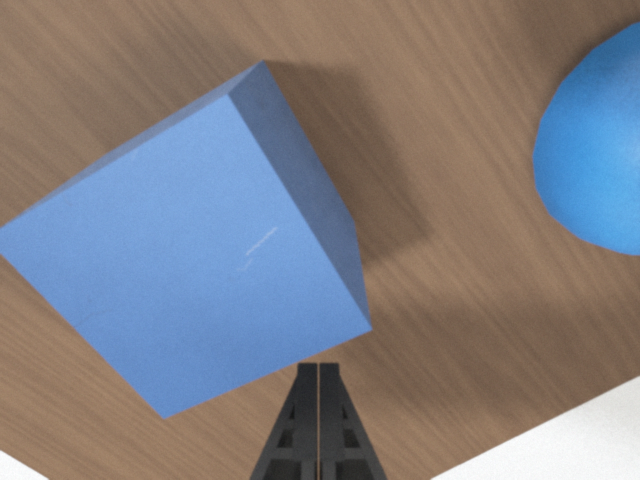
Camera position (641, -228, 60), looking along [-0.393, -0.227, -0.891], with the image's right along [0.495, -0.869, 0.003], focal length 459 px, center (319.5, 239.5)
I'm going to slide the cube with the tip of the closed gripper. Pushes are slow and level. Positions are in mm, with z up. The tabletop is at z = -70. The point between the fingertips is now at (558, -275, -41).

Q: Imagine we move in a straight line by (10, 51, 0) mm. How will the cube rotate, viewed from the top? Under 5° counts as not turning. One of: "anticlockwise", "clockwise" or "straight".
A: clockwise
